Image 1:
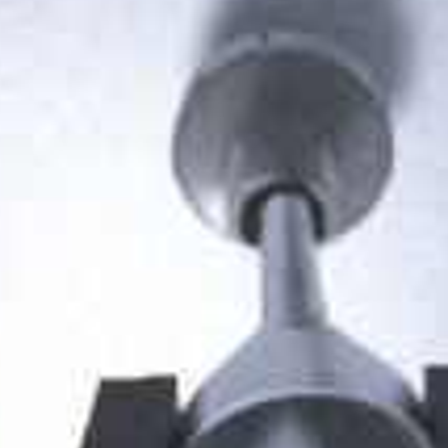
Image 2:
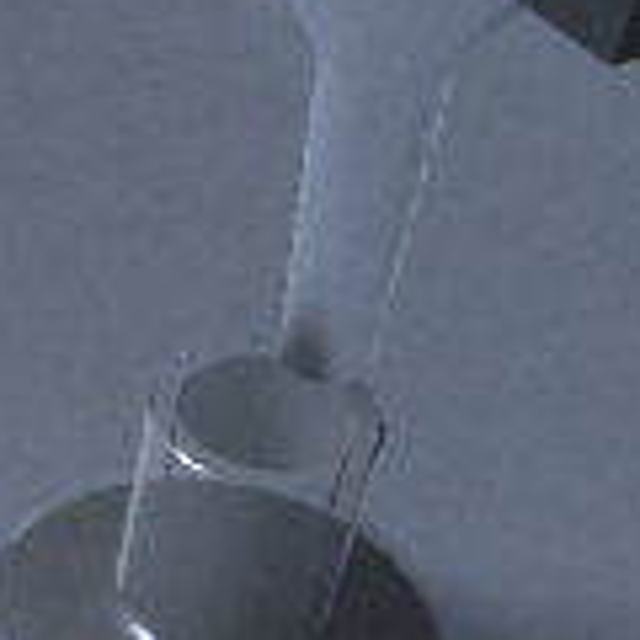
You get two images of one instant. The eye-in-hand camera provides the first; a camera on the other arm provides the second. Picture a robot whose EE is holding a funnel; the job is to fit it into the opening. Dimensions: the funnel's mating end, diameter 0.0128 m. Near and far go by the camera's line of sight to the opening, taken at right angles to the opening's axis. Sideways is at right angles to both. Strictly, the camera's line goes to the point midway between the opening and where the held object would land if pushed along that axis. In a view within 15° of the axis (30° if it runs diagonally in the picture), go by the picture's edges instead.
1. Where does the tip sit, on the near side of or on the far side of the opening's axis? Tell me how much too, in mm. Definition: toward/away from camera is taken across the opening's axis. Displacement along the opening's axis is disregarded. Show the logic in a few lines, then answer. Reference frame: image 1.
Image 1: tip at [285, 214], opening at [282, 222]
Image 2: tip at [326, 352], opening at [267, 411]
Let g be the gap along the axis, d the offset away from image 1's camera, and s the offset to the right in image 1
s ≈ 0.6 mm
In image 1 it looks -1.7 mm out along the axis: 0.47 g + 0.88 d = -1.7
In image 2 it looks 7.6 mm out along the axis: 0.77 g - 0.43 d - 0.47 s = 7.6
Solving: g = 7.1 mm, d = -5.7 mm
Final answer: 5.7 mm to the near side

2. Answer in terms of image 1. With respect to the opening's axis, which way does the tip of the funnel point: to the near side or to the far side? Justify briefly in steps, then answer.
If it were straight, the funnel would be seen about 27° from end-on
It's seen about 33° from end-on
Its rear end leans 33 - 27 = 6° to the far side, so its tip points to the near side
Final answer: near side
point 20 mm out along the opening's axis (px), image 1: [283, 269]
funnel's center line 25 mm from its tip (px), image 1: [290, 287]
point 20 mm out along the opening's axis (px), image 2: [304, 267]
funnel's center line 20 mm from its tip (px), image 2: [356, 209]
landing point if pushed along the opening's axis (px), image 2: [313, 401]
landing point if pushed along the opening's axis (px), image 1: [285, 199]
